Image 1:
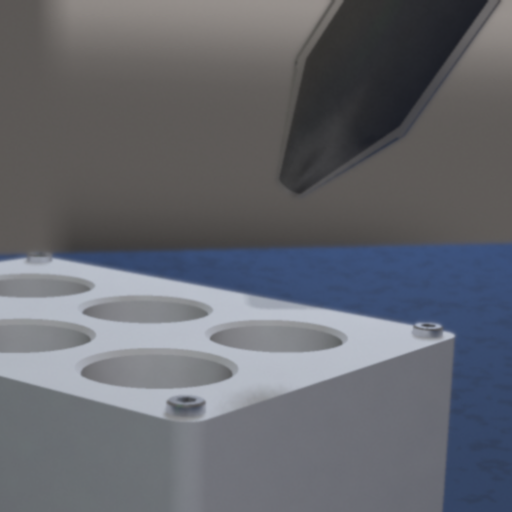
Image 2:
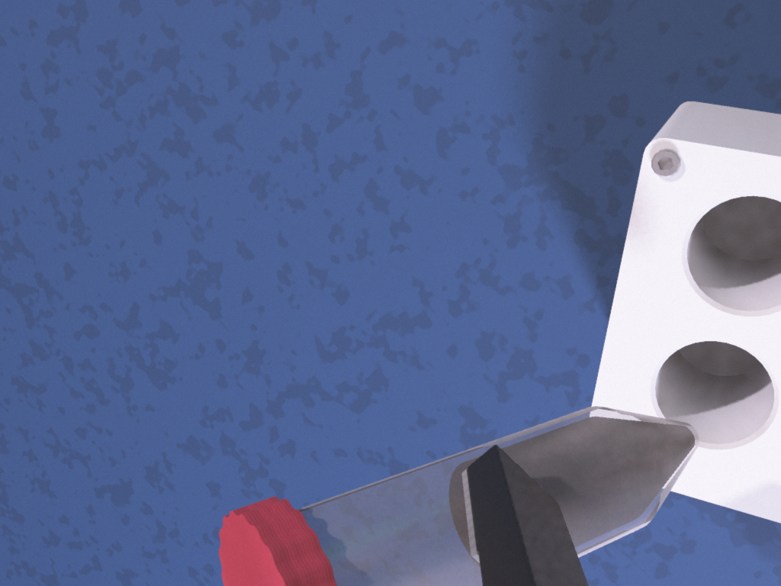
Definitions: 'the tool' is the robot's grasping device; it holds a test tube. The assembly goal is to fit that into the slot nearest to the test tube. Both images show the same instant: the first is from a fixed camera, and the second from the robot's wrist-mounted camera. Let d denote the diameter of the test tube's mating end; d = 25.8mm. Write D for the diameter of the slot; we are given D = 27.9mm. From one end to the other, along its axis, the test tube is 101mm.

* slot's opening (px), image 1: [276, 335]
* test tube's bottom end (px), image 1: [288, 187]
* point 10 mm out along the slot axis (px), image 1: [278, 288]
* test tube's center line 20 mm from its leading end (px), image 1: [343, 108]
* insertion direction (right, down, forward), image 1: [-0.05, 0.97, 0.25]
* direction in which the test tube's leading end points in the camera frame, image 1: [-0.55, 0.71, 0.44]
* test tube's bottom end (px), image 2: [687, 436]
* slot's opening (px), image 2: [712, 395]
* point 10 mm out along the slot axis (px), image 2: [710, 412]
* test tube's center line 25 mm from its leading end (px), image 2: [604, 470]
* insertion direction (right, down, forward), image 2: [0.39, -0.31, 0.87]
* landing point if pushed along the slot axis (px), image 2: [698, 379]
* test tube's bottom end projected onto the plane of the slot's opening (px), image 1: [283, 341]
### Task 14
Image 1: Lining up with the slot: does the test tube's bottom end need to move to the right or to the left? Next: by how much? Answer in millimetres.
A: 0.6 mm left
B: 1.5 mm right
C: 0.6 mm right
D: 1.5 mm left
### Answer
D
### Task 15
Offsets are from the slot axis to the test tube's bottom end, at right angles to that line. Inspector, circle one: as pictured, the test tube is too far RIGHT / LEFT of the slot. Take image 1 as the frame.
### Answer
Right
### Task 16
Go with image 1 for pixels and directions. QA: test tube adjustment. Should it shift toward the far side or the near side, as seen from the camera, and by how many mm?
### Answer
Far side, 5.0 mm
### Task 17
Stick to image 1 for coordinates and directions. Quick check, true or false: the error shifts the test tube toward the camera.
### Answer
True
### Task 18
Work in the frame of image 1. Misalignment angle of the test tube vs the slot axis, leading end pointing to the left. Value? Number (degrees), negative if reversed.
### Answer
29.5
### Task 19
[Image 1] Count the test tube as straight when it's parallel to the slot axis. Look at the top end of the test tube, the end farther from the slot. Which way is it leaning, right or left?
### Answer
Right
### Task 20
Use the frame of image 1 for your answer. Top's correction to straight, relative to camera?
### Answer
18.8° away from the camera.
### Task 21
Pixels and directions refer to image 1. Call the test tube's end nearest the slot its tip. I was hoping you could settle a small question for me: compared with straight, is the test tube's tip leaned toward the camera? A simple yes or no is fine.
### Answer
No
